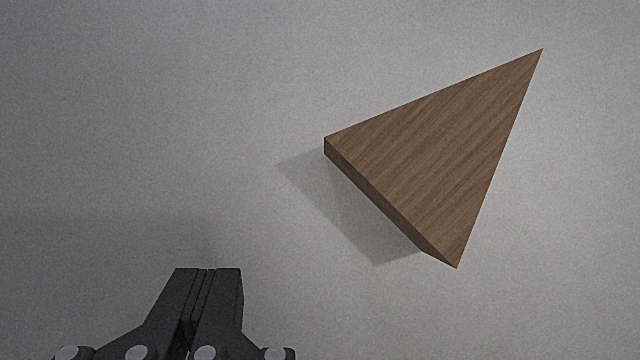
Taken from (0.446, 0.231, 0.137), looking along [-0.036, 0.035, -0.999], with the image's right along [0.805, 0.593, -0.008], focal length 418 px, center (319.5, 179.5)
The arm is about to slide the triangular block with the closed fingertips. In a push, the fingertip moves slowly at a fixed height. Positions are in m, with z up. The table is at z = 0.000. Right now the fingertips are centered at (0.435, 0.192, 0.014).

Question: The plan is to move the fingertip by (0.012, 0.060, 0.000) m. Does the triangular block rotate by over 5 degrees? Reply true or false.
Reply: true

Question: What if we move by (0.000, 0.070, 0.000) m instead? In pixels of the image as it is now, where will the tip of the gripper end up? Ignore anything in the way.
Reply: (352, 92)

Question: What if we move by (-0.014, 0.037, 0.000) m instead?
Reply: (248, 155)
